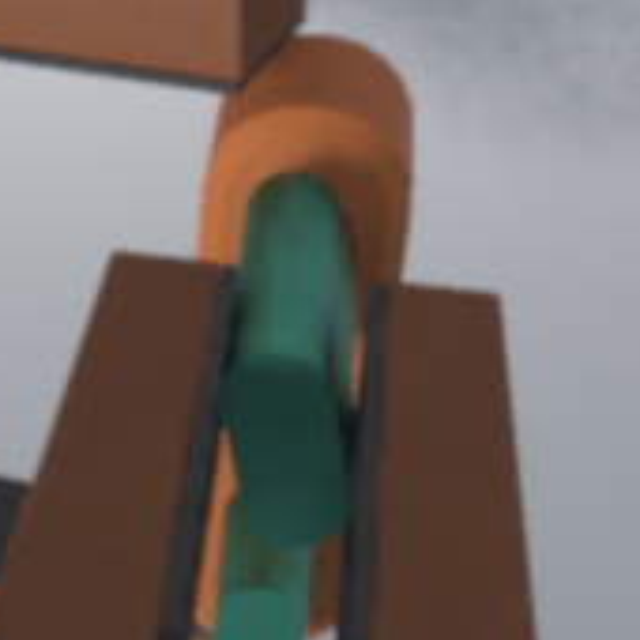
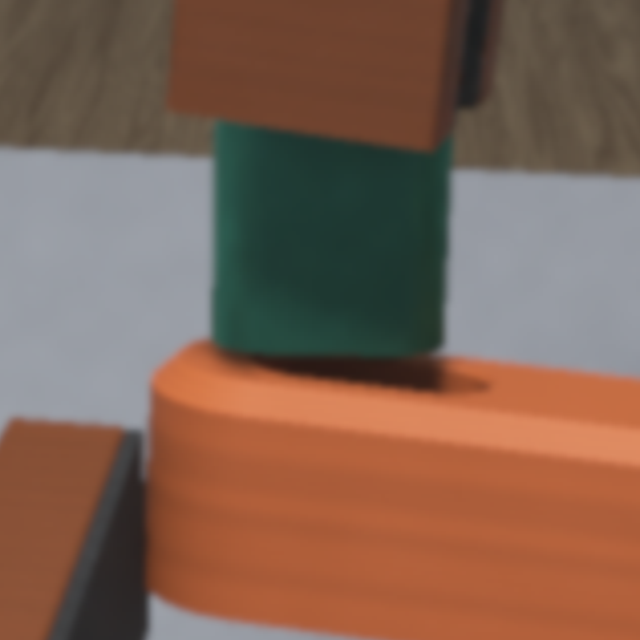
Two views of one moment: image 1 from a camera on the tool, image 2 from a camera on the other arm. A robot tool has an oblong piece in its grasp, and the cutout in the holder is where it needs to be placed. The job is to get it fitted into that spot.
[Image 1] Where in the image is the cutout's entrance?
(298, 285)
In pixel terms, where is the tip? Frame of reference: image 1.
(301, 261)
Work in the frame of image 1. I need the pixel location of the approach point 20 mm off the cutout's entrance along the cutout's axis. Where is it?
(282, 424)
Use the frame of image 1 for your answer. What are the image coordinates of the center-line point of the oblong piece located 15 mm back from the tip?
(293, 354)
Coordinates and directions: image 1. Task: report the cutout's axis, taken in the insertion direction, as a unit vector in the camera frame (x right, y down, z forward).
[0.10, -0.54, 0.84]
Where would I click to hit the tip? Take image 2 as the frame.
(328, 342)
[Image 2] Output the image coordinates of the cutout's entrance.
(373, 370)
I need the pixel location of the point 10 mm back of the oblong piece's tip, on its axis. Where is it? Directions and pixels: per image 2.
(332, 193)
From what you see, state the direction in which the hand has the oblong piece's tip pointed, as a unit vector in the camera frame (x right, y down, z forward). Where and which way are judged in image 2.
[-0.04, 0.95, 0.31]
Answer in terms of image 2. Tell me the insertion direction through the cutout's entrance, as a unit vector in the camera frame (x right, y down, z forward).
[-0.08, 0.94, 0.33]
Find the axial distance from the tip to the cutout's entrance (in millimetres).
1.5
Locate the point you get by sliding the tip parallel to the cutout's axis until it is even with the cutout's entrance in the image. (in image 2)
(326, 364)
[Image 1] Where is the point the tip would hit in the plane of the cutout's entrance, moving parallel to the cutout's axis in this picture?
(302, 251)
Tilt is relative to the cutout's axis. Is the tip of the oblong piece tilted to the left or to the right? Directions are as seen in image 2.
The tip is tilted to the right.
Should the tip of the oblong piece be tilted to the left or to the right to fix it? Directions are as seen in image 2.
The tip should be tilted to the left.
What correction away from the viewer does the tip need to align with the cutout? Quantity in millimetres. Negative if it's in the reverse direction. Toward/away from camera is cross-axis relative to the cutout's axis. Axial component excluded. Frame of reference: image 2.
-0.6
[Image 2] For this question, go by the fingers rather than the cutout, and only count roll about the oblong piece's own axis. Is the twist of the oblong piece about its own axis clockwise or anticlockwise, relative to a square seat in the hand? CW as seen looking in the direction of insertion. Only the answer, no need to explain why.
anticlockwise
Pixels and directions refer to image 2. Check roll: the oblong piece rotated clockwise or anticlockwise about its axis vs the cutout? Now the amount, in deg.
14.5° anticlockwise
